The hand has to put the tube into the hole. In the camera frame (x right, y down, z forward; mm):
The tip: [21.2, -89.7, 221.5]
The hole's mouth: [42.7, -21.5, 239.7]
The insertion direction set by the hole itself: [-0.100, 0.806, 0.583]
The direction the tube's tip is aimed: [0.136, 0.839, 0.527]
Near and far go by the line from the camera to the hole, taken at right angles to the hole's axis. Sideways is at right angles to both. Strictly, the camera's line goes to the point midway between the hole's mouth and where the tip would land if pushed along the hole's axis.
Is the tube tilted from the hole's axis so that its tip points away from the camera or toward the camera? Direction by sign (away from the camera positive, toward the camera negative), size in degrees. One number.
-1
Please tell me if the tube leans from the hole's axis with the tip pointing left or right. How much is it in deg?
right, 14°
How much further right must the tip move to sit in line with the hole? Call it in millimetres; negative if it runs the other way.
+32.1
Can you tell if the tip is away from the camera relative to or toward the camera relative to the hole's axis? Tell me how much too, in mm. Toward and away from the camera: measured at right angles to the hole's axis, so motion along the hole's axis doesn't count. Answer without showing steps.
away, 19.7 mm
